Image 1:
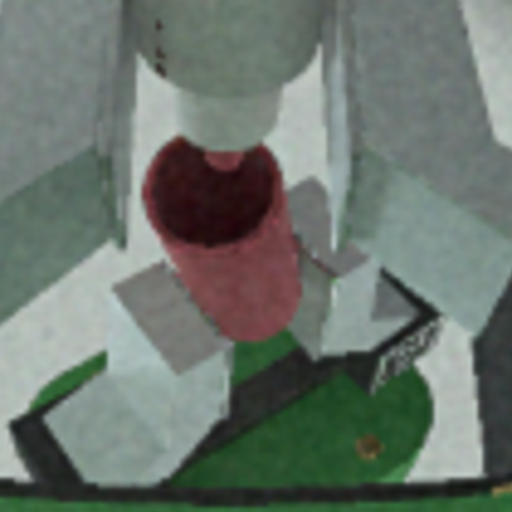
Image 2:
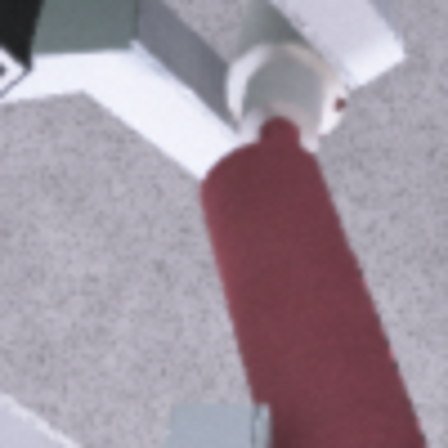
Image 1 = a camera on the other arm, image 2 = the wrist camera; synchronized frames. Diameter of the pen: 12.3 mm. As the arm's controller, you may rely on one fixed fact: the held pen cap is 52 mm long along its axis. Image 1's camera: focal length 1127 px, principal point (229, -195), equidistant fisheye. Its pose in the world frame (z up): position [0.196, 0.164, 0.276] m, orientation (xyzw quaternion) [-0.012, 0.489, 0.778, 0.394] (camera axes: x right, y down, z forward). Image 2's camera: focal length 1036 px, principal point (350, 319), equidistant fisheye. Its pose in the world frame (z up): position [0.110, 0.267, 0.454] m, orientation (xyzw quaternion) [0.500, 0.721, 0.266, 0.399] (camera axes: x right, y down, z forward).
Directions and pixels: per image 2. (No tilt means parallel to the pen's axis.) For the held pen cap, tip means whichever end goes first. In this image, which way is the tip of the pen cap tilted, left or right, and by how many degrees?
Left, 18.3 degrees

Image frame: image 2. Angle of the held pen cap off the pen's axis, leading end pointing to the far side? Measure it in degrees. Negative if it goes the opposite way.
-8.9

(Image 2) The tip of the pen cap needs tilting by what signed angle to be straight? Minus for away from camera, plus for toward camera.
-8.9°

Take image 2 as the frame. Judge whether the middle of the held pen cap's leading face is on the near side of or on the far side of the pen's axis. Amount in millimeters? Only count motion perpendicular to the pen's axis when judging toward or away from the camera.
0 mm
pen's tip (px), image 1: (224, 157)
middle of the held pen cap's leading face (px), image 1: (212, 189)
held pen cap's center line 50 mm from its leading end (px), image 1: (248, 288)
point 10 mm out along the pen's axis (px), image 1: (222, 210)
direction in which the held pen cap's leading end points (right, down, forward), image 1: [-0.09, -0.61, -0.79]
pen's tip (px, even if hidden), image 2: (275, 165)
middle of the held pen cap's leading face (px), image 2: (260, 185)
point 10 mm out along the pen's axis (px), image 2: (269, 207)
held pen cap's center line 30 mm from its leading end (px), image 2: (319, 369)
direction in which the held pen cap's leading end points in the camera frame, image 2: [-0.27, -0.76, 0.59]
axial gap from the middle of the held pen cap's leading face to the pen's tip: 5 mm
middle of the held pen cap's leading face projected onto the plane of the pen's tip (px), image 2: (263, 165)
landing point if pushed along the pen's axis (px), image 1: (212, 163)

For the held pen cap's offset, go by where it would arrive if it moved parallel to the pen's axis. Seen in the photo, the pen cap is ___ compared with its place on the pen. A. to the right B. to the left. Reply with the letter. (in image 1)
B

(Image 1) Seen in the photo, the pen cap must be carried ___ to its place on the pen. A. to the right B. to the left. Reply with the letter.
A
